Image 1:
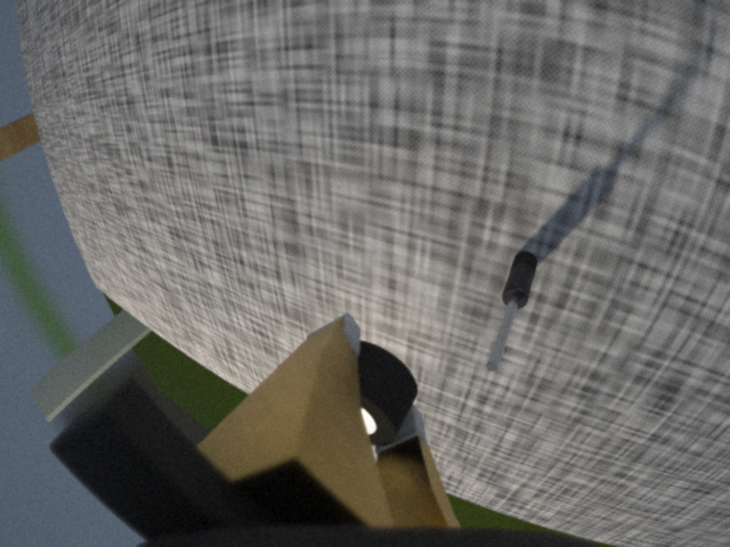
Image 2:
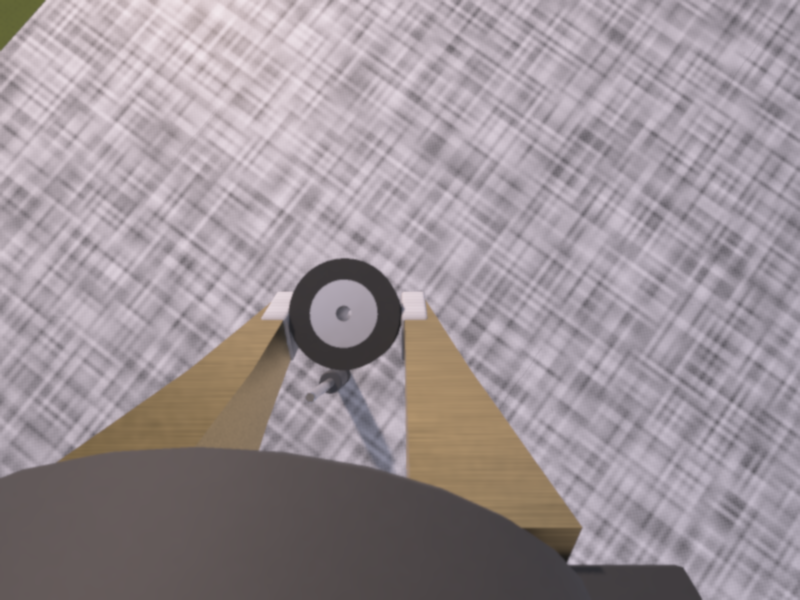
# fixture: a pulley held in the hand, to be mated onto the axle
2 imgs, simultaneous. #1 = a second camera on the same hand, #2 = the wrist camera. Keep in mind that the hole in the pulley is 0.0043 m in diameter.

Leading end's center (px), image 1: (372, 373)
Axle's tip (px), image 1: (491, 368)
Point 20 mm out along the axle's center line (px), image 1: (471, 418)
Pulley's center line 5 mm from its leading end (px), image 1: (365, 385)
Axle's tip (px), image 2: (310, 397)
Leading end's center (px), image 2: (354, 315)
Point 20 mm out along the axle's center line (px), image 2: (293, 409)
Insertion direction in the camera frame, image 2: [0.00, 0.08, 1.00]
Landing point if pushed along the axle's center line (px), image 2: (359, 317)
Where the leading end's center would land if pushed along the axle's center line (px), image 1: (395, 340)
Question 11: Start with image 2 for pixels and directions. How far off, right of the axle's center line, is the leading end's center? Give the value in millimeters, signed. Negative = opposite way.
17.3
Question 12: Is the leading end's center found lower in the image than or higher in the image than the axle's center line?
Higher
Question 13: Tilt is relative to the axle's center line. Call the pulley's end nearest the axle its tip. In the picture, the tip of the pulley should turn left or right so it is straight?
left
